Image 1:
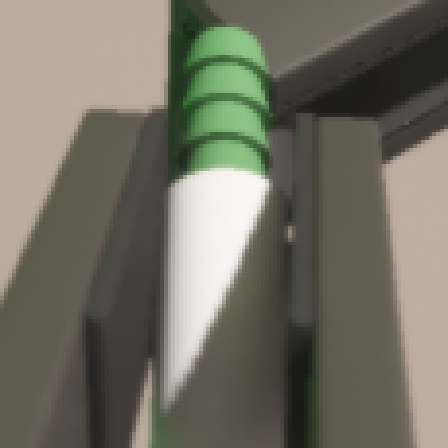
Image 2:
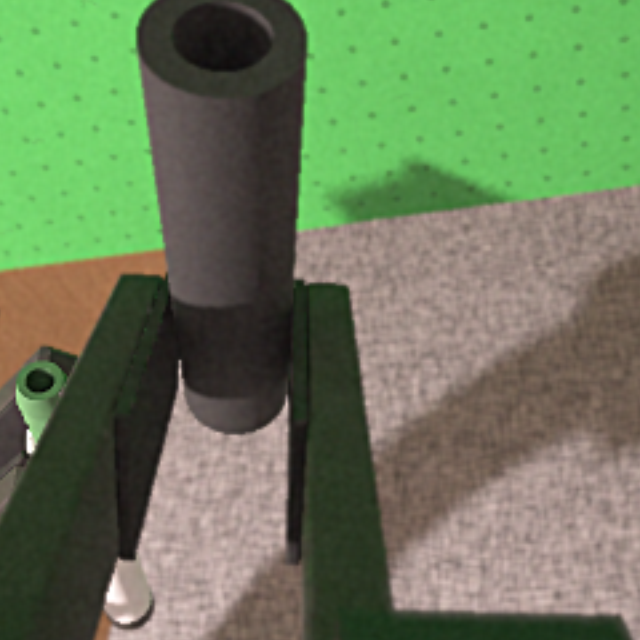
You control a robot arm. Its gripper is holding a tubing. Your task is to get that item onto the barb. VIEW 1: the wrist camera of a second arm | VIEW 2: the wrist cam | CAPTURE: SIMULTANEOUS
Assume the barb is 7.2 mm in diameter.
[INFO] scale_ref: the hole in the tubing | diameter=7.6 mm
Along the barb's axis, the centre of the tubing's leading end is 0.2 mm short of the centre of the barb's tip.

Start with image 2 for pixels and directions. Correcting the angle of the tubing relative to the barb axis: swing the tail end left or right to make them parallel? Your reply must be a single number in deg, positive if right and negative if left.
0
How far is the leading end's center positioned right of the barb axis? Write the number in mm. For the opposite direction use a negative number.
23.0
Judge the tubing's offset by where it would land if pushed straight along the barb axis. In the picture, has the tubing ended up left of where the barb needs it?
No
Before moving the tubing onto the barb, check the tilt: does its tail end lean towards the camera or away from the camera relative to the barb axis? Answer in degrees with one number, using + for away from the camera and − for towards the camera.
0
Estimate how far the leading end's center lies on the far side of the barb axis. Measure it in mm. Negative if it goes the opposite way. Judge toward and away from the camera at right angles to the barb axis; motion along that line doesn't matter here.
-7.1
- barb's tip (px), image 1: (225, 50)
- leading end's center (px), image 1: (228, 216)
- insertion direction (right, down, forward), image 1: [0.04, 0.84, -0.55]
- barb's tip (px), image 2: (40, 380)
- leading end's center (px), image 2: (236, 389)
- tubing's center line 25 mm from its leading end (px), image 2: (231, 270)
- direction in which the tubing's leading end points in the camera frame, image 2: [-0.08, 0.48, 0.88]
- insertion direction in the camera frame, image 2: [-0.08, 0.48, 0.88]
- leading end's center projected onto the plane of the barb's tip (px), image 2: (236, 390)
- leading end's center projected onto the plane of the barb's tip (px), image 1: (228, 217)
